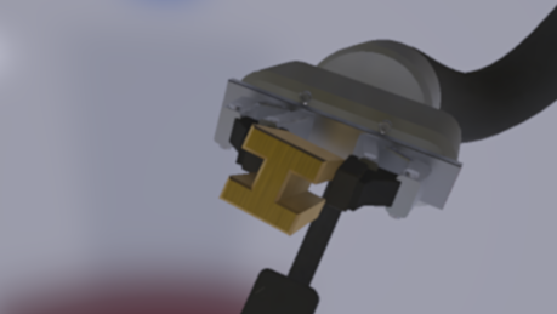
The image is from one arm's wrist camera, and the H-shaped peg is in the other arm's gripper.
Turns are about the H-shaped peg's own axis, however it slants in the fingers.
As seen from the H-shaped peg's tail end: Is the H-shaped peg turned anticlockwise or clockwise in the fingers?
Anticlockwise
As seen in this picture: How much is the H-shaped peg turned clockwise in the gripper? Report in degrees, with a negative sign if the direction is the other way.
5
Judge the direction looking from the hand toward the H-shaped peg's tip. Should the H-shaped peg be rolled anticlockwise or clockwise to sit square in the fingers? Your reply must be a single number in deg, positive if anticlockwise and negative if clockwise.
-5
